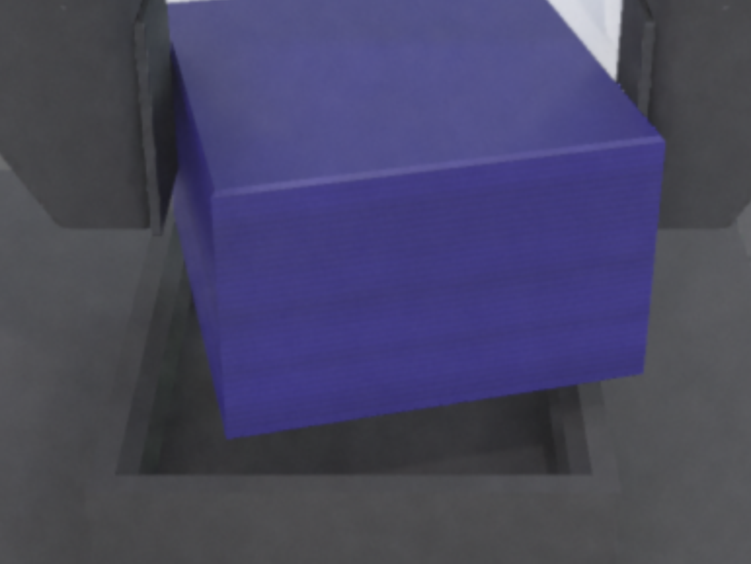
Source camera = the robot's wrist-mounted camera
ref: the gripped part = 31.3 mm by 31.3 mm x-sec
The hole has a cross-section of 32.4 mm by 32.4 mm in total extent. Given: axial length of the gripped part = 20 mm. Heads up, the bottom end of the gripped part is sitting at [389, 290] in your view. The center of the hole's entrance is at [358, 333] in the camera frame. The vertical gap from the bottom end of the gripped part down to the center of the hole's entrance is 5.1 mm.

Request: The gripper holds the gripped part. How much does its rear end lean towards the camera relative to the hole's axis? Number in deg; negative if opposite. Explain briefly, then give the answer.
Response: If it were straight, the gripped part would be seen about 56° from end-on
It's seen about 56° from end-on
Its rear end leans 56 - 56 = 0°
Answer: 0
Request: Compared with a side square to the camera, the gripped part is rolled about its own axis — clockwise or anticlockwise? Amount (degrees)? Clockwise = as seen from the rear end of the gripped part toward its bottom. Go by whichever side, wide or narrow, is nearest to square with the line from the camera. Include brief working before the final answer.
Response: Across its bottom, its midline runs from [197, 316] to [572, 264]
Square to the camera, that would run from [196, 290] to [582, 289]
So it's rolled about 14° anticlockwise
Answer: anticlockwise, 14°
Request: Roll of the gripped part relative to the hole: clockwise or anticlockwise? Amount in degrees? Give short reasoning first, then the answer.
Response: Across its bottom, its midline runs from [197, 316] to [572, 264]
Matched to the hole, that would run from [196, 290] to [582, 290]
So it's rolled about 14° anticlockwise
Answer: anticlockwise, 14°
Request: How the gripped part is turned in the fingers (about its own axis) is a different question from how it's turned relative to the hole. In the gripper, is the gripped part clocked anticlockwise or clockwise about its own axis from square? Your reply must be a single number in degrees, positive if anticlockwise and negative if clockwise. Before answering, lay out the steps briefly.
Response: Across its bottom, its midline runs from [197, 316] to [572, 264]
Square in the fingers, that would run from [196, 290] to [582, 290]
So it's rolled about 14° anticlockwise
Answer: +14
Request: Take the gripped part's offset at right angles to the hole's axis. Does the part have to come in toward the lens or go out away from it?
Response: out
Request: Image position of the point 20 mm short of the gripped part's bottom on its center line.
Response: [389, 68]
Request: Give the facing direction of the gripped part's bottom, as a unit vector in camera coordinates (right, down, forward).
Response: [0.00, 0.88, 0.48]
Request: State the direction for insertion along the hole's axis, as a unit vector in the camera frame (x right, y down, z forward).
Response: [0.00, 0.88, 0.48]
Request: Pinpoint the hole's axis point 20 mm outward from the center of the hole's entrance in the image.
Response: [355, 122]
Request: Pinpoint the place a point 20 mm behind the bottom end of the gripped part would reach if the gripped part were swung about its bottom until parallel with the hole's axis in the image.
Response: [389, 68]
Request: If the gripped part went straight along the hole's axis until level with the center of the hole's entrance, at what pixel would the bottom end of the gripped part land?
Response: [389, 341]
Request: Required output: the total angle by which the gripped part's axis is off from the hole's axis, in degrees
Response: 0°
